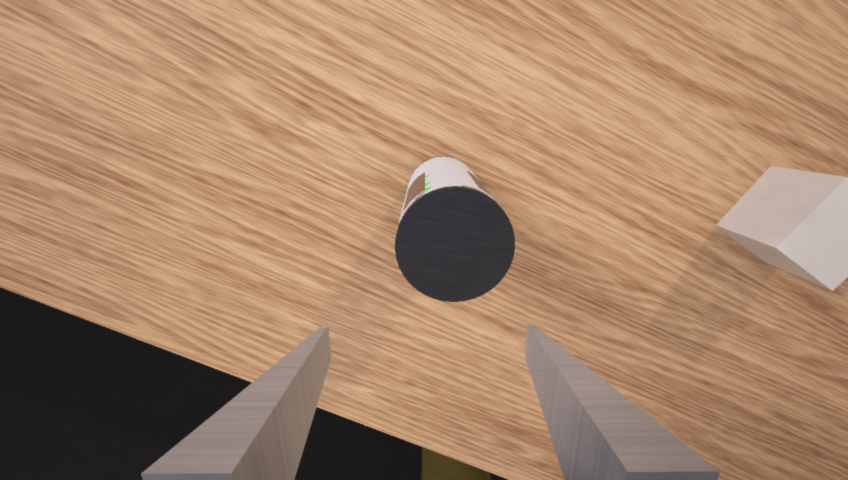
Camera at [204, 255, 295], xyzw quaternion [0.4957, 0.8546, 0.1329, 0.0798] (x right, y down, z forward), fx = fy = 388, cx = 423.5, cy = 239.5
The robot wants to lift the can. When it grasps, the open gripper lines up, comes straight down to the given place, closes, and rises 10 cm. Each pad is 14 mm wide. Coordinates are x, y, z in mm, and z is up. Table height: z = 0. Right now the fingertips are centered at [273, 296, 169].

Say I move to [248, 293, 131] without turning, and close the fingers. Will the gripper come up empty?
No.

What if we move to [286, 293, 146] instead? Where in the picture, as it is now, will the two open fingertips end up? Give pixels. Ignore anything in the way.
[324, 330] and [491, 329]

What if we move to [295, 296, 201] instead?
[276, 450] and [510, 449]

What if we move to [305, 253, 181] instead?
[173, 373] and [380, 372]

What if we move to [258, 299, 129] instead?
[369, 271] and [528, 270]

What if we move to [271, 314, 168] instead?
[376, 355] and [568, 354]

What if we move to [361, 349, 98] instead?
[372, 420] and [488, 419]

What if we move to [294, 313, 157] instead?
[352, 378] and [524, 377]

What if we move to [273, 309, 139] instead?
[371, 316] and [533, 315]
